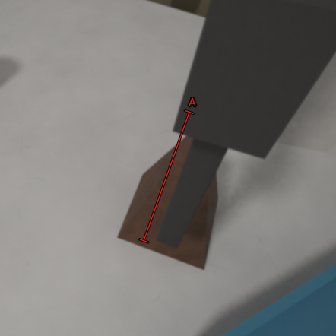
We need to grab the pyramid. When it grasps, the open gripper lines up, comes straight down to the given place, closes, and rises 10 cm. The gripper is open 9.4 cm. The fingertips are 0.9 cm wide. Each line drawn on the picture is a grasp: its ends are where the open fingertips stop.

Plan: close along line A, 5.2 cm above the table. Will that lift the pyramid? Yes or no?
Yes
